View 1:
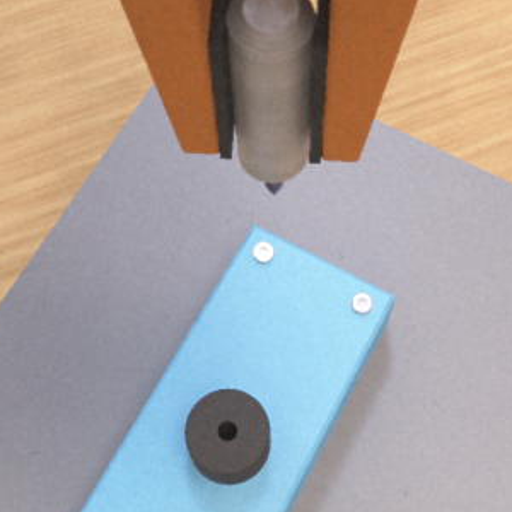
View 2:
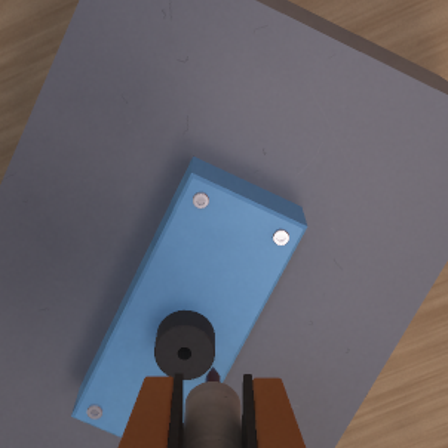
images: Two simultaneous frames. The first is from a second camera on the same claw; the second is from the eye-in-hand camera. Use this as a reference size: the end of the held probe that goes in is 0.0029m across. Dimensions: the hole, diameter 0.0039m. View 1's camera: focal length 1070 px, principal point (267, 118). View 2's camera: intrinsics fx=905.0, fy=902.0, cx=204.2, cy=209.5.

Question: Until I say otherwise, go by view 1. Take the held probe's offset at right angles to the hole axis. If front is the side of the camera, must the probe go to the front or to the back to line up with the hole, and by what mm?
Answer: To the front, 23.5 mm.
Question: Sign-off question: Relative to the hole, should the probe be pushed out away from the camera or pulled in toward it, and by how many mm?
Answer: In toward the camera, 23.5 mm
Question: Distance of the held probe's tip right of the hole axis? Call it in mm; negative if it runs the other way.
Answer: 11.9
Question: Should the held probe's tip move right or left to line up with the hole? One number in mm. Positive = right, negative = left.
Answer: -11.9
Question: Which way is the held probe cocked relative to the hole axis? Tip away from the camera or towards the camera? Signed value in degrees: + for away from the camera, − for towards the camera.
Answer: 0.0
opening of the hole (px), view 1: (227, 431)
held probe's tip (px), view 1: (274, 194)
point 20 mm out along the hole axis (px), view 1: (222, 406)
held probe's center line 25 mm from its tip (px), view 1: (272, 119)
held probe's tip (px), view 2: (213, 367)
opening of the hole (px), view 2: (184, 353)
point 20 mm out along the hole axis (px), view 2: (181, 389)
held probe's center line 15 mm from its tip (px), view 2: (212, 404)
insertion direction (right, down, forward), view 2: [0.01, -0.30, 0.95]
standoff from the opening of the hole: 56.8 mm
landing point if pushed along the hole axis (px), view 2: (214, 267)
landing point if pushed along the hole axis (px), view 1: (276, 308)
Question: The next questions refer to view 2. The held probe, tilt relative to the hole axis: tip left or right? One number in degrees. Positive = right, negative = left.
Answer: 0.0
